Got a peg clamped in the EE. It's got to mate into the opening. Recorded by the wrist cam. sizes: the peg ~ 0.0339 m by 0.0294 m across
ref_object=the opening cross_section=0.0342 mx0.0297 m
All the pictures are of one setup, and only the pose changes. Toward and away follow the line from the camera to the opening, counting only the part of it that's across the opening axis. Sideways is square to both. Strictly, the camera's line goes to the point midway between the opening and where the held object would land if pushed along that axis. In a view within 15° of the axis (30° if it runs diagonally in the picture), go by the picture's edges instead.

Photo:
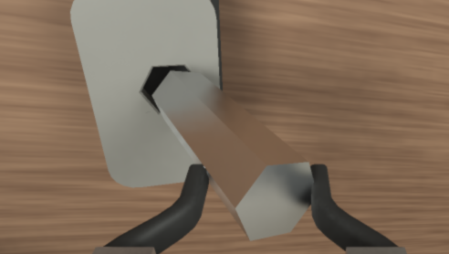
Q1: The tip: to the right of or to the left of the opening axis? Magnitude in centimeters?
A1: right, 0.6 cm

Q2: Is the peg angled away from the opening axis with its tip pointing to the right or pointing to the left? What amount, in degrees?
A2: left, 16°

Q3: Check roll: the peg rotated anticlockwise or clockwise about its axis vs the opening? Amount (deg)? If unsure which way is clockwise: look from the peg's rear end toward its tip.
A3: clockwise, 13°

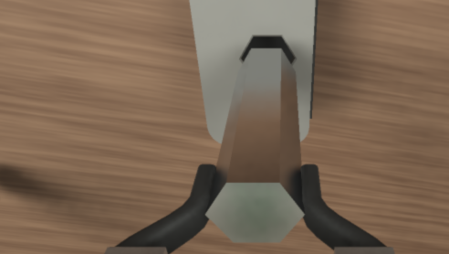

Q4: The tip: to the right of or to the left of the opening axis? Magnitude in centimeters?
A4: 0.0 cm

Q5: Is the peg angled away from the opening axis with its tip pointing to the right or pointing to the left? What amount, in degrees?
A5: 0°

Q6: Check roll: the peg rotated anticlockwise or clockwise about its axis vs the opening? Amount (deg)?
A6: 0°

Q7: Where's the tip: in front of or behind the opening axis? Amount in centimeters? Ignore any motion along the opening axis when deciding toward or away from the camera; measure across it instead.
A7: 0.0 cm

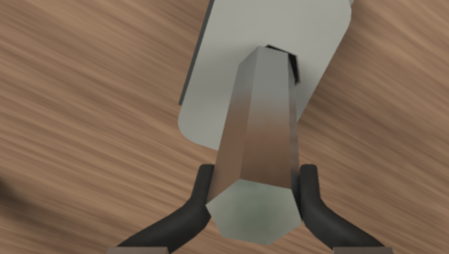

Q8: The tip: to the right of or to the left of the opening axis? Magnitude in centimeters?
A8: left, 0.3 cm

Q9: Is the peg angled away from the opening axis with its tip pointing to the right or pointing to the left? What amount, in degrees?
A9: 0°

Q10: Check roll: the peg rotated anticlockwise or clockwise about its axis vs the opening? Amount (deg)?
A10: anticlockwise, 7°

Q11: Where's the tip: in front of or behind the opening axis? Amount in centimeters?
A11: in front, 0.1 cm

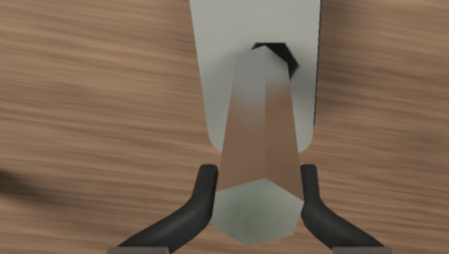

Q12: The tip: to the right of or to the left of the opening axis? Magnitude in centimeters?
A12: left, 0.6 cm

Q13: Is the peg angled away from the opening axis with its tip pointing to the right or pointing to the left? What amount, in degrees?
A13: left, 2°

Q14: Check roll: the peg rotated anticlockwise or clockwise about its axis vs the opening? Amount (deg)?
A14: anticlockwise, 18°

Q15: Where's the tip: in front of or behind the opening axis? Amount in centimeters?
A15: in front, 0.1 cm

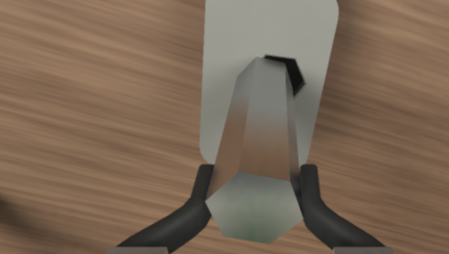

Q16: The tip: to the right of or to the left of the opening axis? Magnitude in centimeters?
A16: left, 0.7 cm

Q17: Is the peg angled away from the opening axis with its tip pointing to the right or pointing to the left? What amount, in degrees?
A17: 0°

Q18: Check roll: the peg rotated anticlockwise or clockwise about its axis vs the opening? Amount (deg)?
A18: clockwise, 5°

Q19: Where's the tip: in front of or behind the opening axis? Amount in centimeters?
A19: behind, 0.1 cm

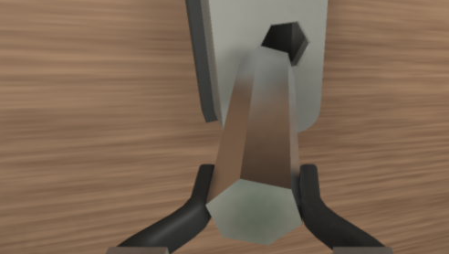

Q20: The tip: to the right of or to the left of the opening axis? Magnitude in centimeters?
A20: left, 1.8 cm

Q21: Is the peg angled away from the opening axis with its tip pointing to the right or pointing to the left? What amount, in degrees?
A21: right, 16°

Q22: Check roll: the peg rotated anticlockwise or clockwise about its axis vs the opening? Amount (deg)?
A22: clockwise, 16°

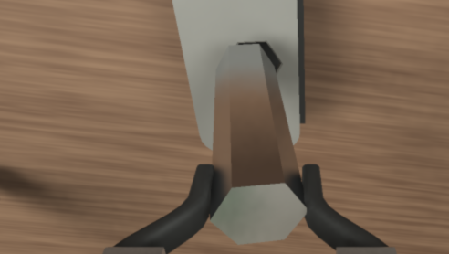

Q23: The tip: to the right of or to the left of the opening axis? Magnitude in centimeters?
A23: left, 0.5 cm

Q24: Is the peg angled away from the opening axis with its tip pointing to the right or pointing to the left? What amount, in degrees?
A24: left, 8°

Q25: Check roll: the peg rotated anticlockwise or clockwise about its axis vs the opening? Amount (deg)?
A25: clockwise, 3°

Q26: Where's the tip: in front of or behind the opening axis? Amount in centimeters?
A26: in front, 0.6 cm

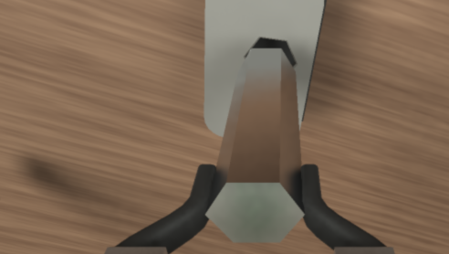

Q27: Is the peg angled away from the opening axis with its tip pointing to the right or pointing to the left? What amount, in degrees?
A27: left, 3°

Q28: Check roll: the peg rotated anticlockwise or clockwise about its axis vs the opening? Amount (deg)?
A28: anticlockwise, 7°

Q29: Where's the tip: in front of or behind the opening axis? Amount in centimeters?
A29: in front, 0.7 cm
